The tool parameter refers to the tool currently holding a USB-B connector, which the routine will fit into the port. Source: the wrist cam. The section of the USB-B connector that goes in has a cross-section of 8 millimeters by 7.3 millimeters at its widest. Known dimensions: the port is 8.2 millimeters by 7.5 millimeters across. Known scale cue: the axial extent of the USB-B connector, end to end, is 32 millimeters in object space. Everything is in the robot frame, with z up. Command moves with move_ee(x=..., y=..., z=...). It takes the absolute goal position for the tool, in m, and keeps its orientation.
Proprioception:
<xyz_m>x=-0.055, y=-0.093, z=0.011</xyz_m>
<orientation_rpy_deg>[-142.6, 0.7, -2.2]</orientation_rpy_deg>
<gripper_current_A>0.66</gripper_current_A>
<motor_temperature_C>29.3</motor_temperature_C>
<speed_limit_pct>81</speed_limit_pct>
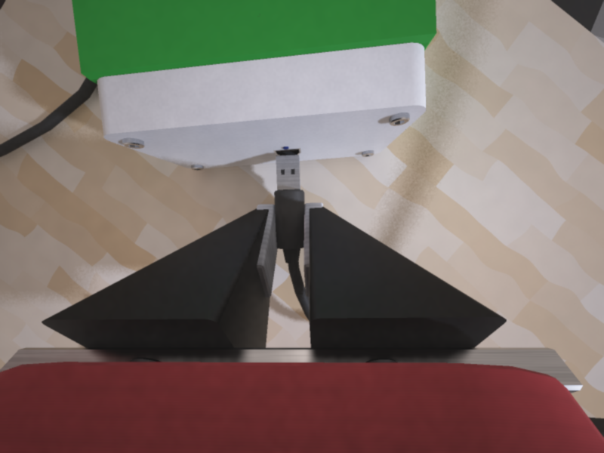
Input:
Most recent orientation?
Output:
[-142.6, 0.7, -2.2]
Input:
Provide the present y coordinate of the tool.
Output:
-0.093
